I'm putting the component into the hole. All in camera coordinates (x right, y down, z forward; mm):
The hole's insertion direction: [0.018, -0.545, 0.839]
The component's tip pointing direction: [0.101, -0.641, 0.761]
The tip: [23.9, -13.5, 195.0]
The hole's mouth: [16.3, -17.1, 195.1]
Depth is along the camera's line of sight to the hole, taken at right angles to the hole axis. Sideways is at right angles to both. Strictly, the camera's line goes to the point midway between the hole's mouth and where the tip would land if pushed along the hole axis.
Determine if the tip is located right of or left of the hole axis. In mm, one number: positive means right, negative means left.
7.0
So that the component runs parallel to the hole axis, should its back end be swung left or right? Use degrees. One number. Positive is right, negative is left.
6
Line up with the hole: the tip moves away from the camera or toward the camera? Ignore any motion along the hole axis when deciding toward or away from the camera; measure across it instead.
toward
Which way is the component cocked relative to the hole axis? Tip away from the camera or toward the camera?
toward
